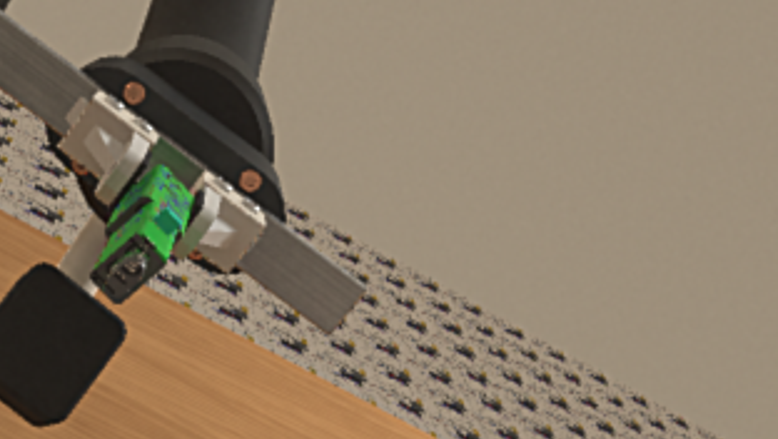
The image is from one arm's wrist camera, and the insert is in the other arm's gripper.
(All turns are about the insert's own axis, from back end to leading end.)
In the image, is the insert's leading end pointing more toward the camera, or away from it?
toward
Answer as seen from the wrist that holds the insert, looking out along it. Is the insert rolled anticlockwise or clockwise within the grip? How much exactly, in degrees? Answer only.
11° anticlockwise
